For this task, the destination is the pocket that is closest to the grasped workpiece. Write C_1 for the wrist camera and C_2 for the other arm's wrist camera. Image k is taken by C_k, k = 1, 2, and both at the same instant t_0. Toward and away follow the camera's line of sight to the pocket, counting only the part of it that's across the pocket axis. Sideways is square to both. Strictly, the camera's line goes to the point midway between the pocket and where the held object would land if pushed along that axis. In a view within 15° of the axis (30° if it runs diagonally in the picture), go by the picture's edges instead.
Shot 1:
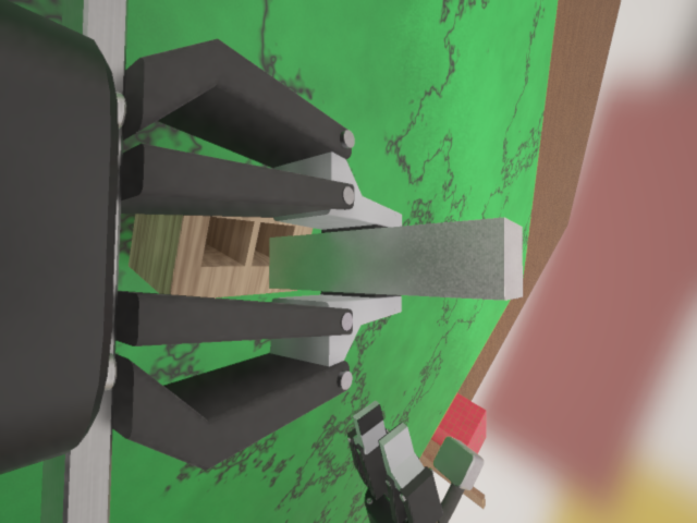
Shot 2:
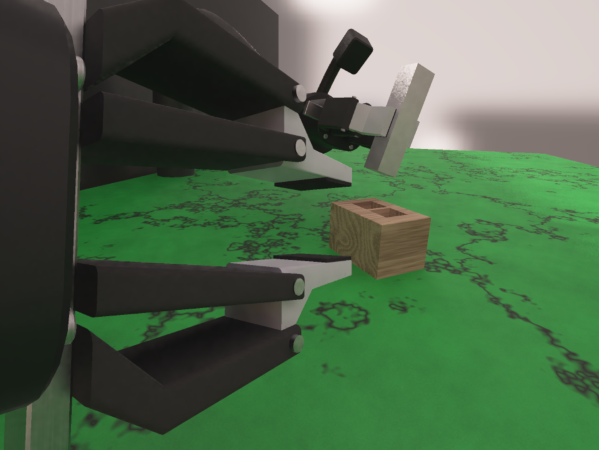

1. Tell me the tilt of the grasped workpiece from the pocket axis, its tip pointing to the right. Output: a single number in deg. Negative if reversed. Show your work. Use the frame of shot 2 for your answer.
Tip at (379, 172)
50 mm back along its center line: (400, 115)
If it were straight, that would be at (384, 110)
The difference has a component of 16.7 px to the right
At about 1.25 px/mm, that's 16.7 / 1.25 = 13.4 mm
Its tail end leans asin(13.4 / 50) = 16° that way, so its tip points to the left
Final answer: -16
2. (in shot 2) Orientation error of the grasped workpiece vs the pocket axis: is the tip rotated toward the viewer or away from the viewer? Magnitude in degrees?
Toward, 13 deg
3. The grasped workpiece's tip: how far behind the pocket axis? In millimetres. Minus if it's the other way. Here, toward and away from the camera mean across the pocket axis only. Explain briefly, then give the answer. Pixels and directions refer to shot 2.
Shot 2: tip at (379, 172), pocket at (369, 205)
Shot 1: tip at (288, 263), pocket at (228, 243)
Let g be the gap along the axis, d the offset away from shot 2's camera, and s the offset to the right in shot 2
s ≈ 6.3 mm
In shot 2 it looks 28.5 mm out along the axis: 0.97 g + 0.25 d = 28.5
In shot 1 it looks 24.7 mm out along the axis: 0.59 g - 0.78 d + 0.23 s = 24.7
Solving: g = 31.0 mm, d = -6.3 mm
Final answer: -6.3
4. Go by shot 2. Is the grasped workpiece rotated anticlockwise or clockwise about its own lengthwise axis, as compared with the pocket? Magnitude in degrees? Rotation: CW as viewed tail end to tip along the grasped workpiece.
Clockwise, 2 deg
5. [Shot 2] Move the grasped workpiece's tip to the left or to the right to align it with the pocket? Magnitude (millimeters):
Left, 6.3 mm
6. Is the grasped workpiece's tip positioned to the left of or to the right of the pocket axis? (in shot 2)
Right
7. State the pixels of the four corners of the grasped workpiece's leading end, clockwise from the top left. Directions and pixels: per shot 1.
(269, 237), (305, 241), (305, 287), (268, 288)
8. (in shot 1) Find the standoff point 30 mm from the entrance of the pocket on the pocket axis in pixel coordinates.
(269, 265)
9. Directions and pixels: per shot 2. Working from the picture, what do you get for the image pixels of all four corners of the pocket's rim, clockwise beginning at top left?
(351, 203), (371, 201), (387, 206), (366, 209)
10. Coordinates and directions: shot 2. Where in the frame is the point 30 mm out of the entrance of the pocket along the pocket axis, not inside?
(371, 172)
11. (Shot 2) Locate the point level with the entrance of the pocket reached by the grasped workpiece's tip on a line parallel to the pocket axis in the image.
(376, 207)
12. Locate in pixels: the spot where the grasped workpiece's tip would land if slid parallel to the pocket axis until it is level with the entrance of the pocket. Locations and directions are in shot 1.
(246, 242)
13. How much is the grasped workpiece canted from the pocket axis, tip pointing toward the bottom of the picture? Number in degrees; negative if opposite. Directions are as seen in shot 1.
+19
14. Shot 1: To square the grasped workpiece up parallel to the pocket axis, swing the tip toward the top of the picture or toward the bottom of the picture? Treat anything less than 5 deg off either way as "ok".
Up
